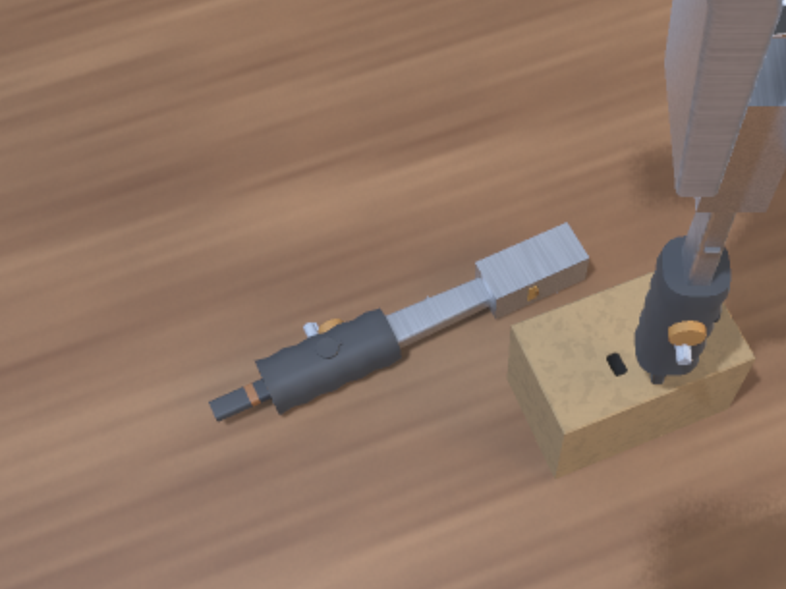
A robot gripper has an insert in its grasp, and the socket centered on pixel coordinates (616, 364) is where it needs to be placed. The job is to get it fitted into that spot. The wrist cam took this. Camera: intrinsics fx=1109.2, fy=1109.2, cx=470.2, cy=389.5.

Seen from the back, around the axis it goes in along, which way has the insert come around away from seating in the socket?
Clockwise

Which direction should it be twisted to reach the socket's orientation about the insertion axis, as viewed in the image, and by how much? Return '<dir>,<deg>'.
counterclockwise,23

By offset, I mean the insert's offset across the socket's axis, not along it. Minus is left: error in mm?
6.9 mm

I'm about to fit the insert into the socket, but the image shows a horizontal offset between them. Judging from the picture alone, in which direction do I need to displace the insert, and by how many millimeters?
Left, 6.9 mm.

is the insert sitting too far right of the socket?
yes
